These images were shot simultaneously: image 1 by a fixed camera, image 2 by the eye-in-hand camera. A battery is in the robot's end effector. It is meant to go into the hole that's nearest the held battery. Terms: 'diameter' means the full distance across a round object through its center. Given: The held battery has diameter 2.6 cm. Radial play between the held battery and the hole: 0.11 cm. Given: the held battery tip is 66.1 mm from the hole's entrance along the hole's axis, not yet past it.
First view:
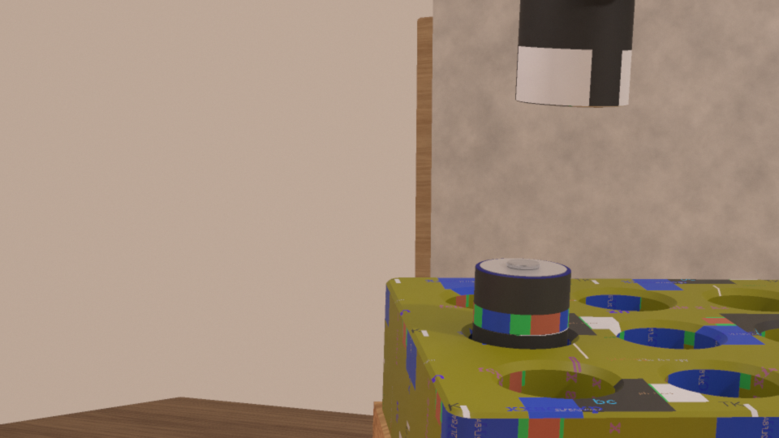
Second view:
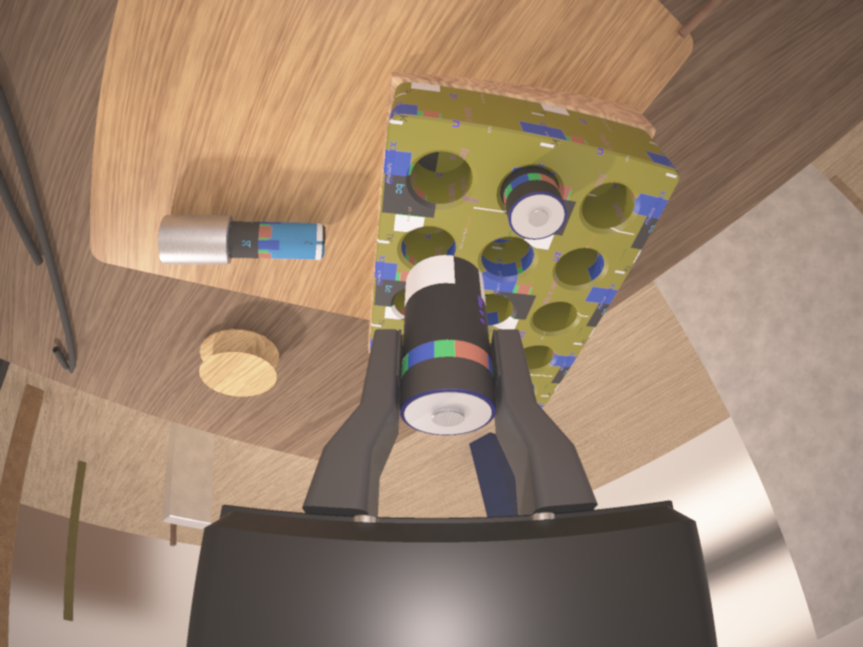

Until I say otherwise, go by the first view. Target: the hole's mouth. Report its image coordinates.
[556, 378]
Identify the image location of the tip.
[571, 103]
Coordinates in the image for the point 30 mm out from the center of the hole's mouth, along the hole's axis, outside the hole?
[563, 256]
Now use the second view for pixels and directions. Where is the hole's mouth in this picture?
[441, 180]
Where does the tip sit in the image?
[444, 283]
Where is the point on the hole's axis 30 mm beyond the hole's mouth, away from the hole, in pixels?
[442, 220]
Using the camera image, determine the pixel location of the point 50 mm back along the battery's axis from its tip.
[448, 415]
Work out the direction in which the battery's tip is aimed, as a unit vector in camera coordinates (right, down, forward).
[0.00, -0.76, 0.65]
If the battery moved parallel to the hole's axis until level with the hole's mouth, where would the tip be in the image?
[441, 180]
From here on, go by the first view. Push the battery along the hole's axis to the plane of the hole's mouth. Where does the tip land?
[556, 378]
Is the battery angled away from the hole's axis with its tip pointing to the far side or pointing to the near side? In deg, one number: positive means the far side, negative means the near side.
0
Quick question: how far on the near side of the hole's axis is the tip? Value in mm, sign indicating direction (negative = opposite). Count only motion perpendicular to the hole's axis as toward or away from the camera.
0.1
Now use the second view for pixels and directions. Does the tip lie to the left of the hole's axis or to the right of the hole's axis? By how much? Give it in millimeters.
left, 0.1 mm
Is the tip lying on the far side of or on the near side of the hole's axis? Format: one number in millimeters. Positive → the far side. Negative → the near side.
0.0
